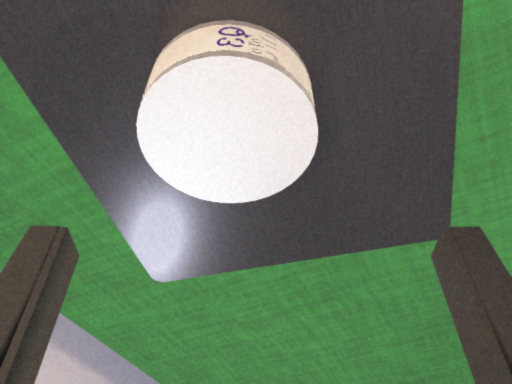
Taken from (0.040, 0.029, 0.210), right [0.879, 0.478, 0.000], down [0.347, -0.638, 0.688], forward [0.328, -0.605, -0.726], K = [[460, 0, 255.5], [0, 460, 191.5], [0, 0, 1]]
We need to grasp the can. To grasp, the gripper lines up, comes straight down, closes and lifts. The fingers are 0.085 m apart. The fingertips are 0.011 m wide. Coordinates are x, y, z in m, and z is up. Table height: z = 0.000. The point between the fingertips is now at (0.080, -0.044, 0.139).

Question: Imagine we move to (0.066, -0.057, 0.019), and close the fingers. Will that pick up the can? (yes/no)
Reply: no

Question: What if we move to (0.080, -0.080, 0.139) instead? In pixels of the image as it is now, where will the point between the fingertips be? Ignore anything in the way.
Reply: (194, 314)

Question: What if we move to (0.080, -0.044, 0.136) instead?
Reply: (255, 229)
